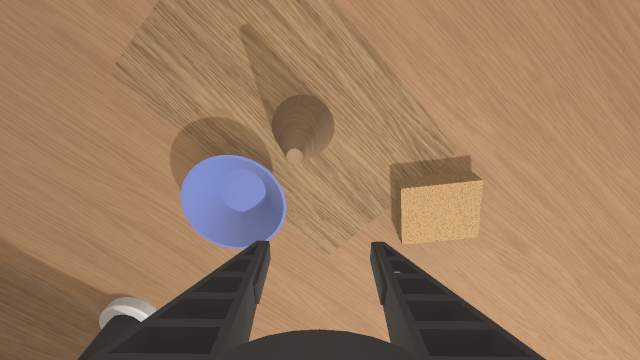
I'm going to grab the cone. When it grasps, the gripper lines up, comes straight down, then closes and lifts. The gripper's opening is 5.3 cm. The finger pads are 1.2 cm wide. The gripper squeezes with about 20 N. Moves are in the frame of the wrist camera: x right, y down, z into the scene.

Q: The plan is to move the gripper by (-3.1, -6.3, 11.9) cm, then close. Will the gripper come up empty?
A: No

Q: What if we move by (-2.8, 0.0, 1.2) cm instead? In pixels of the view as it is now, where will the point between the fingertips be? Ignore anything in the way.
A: (270, 245)

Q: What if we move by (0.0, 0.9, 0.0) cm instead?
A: (320, 267)

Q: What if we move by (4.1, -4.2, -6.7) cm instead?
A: (459, 163)
